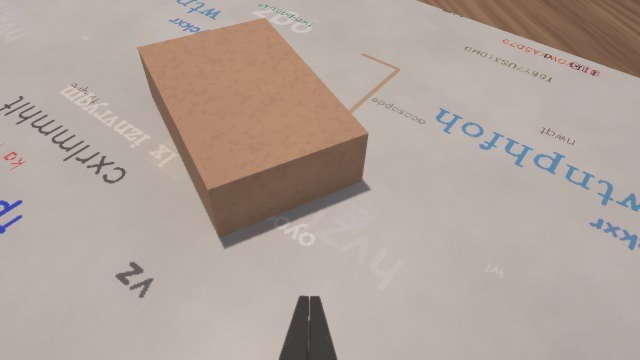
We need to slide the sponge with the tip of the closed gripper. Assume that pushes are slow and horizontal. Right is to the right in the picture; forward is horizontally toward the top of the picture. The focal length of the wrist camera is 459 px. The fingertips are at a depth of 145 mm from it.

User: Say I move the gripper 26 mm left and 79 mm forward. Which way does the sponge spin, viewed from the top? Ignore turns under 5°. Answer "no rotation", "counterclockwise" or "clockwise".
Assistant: no rotation
